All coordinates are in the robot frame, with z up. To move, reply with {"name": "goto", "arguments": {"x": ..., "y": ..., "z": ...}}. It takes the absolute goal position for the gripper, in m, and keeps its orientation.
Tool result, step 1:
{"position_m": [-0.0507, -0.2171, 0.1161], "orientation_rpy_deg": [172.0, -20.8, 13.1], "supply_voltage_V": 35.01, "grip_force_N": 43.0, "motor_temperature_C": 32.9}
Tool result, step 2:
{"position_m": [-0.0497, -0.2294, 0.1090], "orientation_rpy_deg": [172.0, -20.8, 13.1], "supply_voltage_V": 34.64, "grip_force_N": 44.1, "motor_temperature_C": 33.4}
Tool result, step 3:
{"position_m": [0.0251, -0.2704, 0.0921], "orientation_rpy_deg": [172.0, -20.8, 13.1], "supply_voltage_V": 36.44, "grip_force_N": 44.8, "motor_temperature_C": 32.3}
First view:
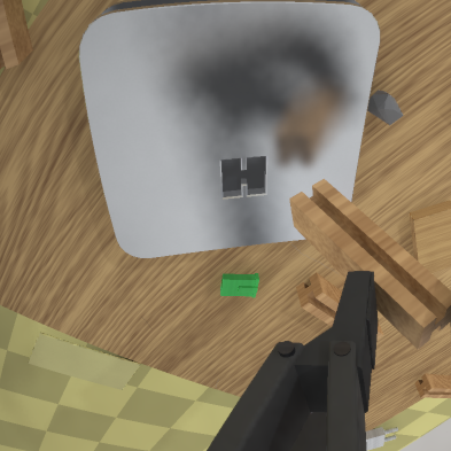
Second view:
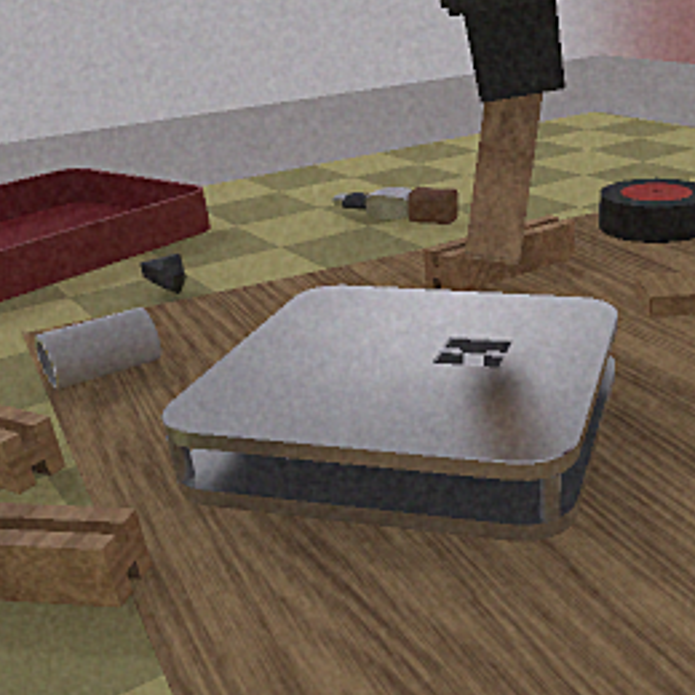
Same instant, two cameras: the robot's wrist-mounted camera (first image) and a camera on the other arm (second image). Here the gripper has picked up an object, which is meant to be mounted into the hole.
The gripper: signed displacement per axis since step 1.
[0.0758, -0.0533, -0.0240]

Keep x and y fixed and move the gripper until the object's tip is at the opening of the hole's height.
{"name": "goto", "arguments": {"x": 0.0251, "y": -0.2704, "z": 0.0724}}
